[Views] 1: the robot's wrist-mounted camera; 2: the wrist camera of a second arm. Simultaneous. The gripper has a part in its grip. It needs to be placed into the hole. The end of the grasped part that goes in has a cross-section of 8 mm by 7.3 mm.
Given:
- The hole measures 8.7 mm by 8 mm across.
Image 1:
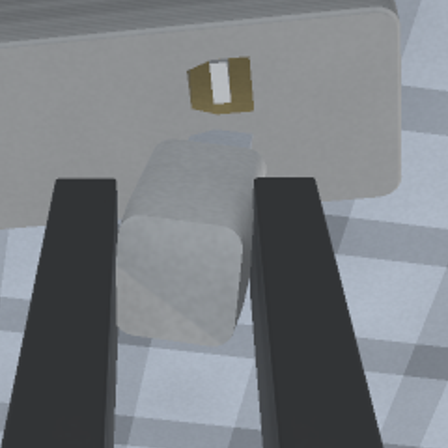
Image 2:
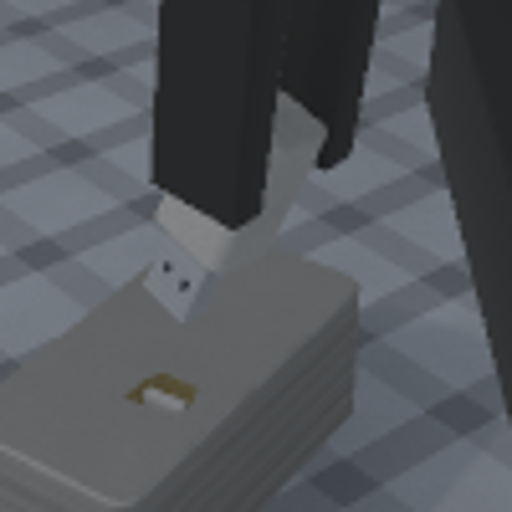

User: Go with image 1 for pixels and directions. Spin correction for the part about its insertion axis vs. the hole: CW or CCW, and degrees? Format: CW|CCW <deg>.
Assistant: CCW 9.2
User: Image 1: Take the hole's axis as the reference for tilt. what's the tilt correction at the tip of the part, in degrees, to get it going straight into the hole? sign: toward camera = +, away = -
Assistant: +20.3°
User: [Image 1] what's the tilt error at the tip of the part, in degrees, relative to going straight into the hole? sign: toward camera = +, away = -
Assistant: -20.3°
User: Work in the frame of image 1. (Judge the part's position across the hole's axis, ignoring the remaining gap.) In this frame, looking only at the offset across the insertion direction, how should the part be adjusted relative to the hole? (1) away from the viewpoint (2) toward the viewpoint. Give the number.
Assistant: 1
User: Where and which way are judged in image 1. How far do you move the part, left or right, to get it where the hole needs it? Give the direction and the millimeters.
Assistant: 0.7 mm right
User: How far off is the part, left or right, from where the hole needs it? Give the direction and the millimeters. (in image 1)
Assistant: 0.7 mm left
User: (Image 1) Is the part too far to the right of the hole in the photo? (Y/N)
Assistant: N
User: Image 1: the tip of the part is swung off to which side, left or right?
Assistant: right
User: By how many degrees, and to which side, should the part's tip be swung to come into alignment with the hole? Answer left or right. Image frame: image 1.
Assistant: 7.7 degrees, left
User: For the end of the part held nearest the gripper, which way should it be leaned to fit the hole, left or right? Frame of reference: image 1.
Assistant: right
